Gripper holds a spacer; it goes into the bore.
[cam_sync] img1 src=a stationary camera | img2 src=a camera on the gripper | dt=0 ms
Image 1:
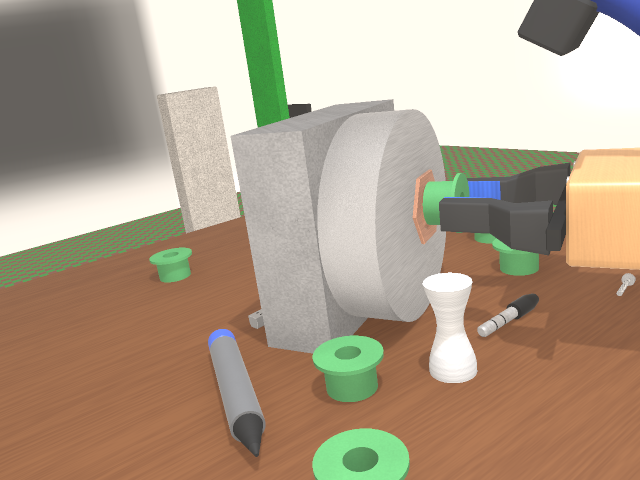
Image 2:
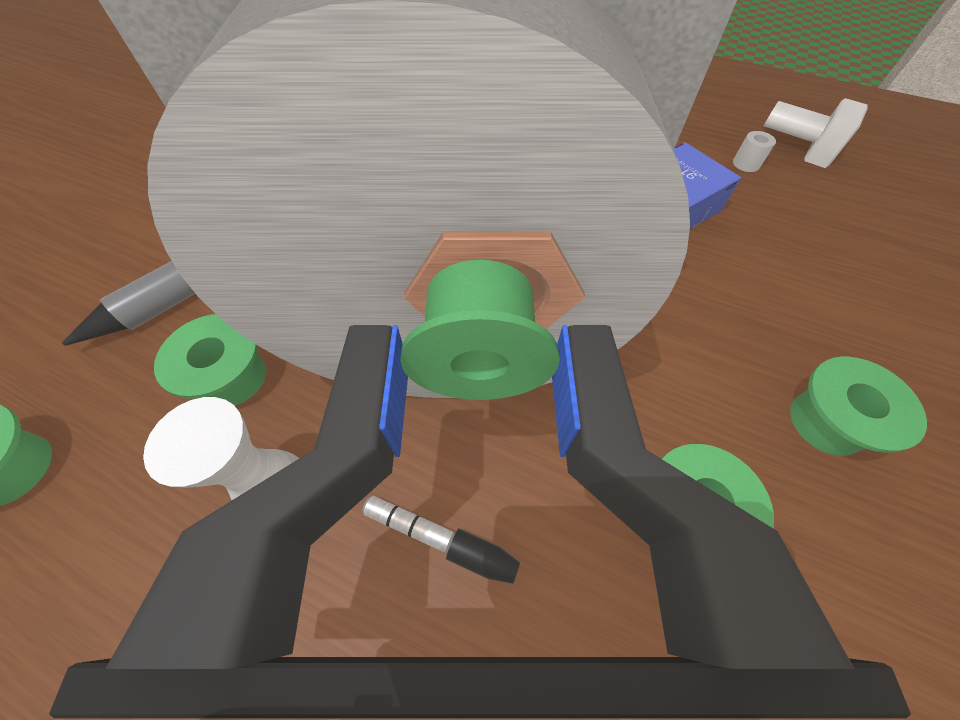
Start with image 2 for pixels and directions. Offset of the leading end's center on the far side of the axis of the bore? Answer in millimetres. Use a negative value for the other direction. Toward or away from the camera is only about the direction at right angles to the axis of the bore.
-3.2
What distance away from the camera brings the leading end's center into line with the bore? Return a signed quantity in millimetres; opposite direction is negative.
3.2
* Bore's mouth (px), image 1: (428, 206)
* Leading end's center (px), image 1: (429, 203)
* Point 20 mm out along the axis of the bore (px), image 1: (462, 206)
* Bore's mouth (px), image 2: (494, 298)
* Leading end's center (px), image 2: (479, 297)
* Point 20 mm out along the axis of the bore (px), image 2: (495, 370)
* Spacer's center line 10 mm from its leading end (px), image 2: (479, 332)
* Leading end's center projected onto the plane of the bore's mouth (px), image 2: (479, 290)
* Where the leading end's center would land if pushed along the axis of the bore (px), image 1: (426, 203)
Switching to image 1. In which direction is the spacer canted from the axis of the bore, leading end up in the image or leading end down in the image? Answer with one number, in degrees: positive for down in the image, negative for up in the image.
0
